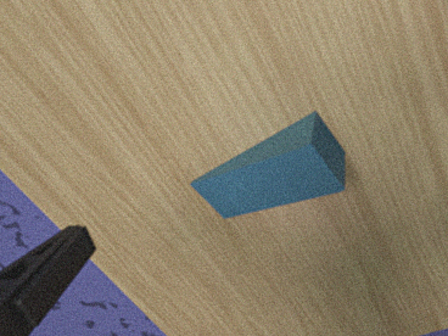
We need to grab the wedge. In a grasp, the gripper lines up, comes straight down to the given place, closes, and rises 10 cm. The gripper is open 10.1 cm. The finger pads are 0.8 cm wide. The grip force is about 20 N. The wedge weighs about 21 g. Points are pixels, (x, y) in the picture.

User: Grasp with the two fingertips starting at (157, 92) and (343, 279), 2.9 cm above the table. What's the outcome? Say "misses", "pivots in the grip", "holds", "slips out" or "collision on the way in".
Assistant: misses
